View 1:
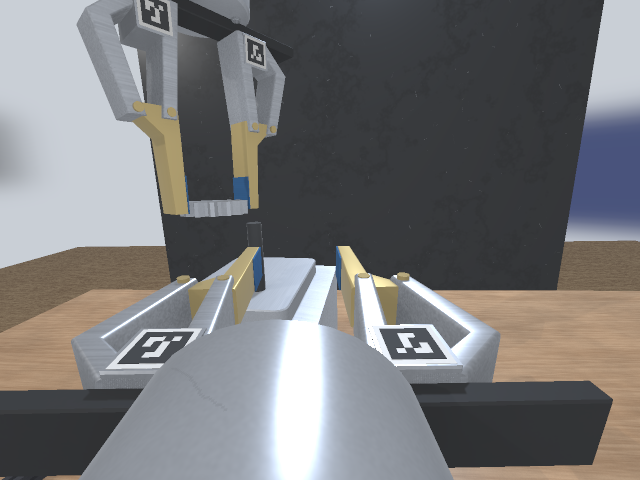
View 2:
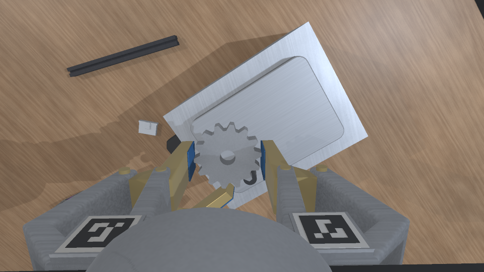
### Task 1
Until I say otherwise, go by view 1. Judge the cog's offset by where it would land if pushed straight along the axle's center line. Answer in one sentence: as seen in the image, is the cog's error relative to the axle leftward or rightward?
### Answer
Its error is leftward.
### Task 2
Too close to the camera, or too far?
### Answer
Too far.
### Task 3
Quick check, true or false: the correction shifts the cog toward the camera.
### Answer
True
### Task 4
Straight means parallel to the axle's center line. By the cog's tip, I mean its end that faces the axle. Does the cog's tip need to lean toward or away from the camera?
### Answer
It needs to lean away from the camera.
